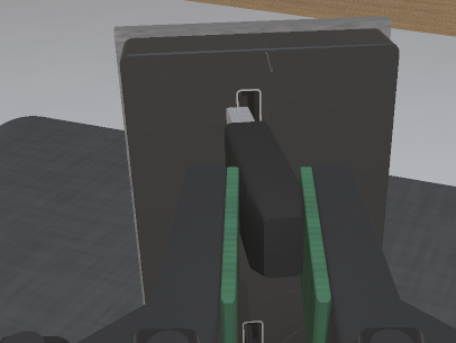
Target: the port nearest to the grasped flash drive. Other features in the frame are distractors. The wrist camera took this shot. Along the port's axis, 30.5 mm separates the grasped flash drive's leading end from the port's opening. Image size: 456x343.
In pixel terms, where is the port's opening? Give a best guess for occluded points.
(249, 115)

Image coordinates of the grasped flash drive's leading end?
(237, 134)

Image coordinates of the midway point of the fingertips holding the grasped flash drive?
(268, 205)

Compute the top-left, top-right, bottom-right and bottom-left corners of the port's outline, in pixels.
(238, 91), (259, 90), (259, 138), (239, 139)

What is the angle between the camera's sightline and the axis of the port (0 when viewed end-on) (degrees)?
22

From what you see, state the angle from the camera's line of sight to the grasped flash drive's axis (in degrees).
21

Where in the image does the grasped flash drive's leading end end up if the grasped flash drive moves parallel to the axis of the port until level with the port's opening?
(226, 86)

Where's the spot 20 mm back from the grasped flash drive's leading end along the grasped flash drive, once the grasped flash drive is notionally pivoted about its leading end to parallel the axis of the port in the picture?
(247, 178)

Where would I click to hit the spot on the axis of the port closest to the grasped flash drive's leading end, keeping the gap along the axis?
(264, 167)

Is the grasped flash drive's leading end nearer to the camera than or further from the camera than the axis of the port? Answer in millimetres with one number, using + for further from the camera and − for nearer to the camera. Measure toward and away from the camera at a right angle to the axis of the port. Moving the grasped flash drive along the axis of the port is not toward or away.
-8.9

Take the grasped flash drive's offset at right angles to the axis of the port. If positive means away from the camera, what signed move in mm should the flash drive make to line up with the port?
+8.9 mm

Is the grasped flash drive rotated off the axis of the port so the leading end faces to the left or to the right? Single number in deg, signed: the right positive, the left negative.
-3

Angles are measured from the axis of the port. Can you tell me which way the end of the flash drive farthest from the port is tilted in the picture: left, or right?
Right

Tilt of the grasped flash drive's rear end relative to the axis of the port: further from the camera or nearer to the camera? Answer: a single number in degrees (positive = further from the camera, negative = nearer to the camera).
-2

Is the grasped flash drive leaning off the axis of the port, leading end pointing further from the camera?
yes
